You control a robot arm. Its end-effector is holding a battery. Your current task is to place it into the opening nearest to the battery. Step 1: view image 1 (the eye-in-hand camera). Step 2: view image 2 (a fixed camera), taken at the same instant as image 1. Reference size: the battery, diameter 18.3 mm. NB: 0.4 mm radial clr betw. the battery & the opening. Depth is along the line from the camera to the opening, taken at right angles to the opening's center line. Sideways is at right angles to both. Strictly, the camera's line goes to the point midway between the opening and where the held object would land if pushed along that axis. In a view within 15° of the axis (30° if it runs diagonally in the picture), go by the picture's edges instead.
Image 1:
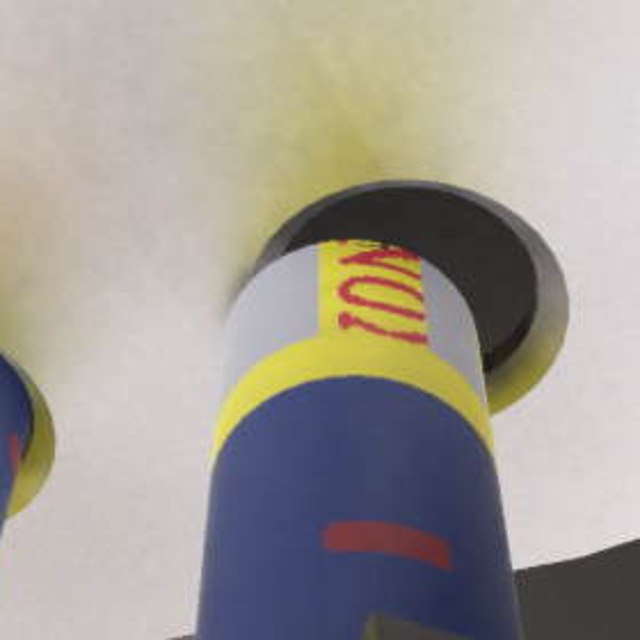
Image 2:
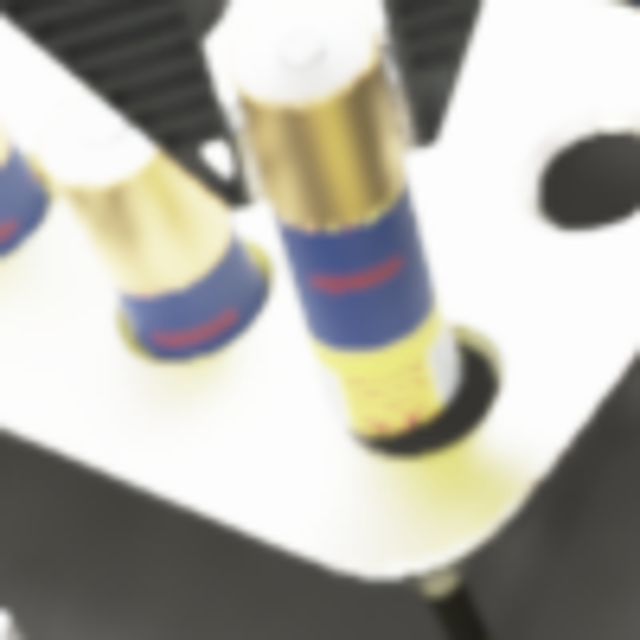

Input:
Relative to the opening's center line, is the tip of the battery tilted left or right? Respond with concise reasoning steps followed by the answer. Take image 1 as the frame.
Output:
Tip at (350, 348)
20 mm back along its center line: (355, 537)
If it were straight, that would be at (343, 566)
The difference has a component of 12.0 px right
At about 16.37 px/mm, that's 12.0 / 16.37 = 0.7 mm
Its rear end leans asin(0.7 / 20) = 2° that way, so its tip points left
=> Left
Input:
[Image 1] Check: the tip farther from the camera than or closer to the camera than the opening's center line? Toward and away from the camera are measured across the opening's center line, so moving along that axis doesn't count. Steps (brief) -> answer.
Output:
Image 1: tip at (350, 348), opening at (406, 312)
Image 2: tip at (390, 379), opening at (424, 389)
Let g be the gap along the axis, d the offset away from image 1's camera, and s the offset to the right in image 1
s ≈ -4.0 mm
In image 1 it looks 2.5 mm out along the axis: 0.64 g + 0.77 d + 0.02 s = 2.5
In image 2 it looks 3.2 mm out along the axis: 0.65 g - 0.19 d - 0.74 s = 3.2
Solving: g = 1.1 mm, d = 2.4 mm
=> Farther
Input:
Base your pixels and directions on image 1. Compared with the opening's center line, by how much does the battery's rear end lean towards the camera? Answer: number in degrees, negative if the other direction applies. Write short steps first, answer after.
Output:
Tip at (350, 348)
20 mm back along its center line: (355, 537)
If it were straight, that would be at (343, 566)
The difference has a component of 27.8 px closer to the camera
At about 11.83 px/mm, that's 27.8 / 11.83 = 2.3 mm
Its rear end leans asin(2.3 / 20) = 7° that way, so its tip points farther from the camera
=> 7
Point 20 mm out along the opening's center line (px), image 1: (409, 525)
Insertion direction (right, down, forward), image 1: [0.06, -0.46, 0.89]
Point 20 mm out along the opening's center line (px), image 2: (381, 301)
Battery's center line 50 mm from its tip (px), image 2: (323, 130)
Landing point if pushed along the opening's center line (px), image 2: (392, 384)
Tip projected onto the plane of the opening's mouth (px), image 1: (350, 337)
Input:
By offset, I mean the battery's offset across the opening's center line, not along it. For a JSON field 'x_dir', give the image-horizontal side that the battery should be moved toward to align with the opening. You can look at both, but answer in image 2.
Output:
right
